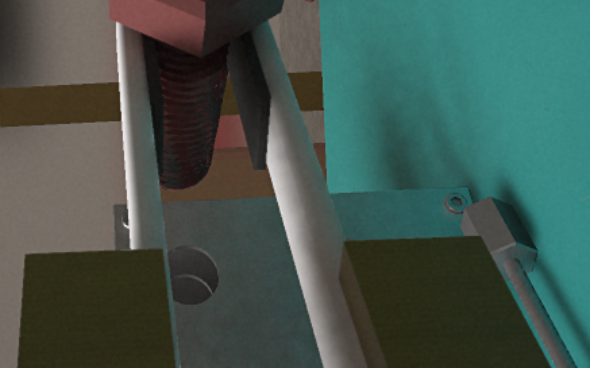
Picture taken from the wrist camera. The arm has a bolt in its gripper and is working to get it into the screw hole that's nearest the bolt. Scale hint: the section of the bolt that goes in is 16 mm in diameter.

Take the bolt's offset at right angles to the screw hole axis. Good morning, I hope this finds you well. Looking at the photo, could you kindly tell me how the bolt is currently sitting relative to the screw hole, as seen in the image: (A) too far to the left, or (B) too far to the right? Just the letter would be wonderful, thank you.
A
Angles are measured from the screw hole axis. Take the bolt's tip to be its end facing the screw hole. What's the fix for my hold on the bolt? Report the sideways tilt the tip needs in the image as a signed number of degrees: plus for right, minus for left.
2°
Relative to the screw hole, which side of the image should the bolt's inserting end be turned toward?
Right
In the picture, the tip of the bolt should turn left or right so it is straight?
right
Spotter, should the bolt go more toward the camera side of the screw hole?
No
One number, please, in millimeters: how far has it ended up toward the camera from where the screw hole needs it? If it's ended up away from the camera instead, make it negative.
+6.5 mm
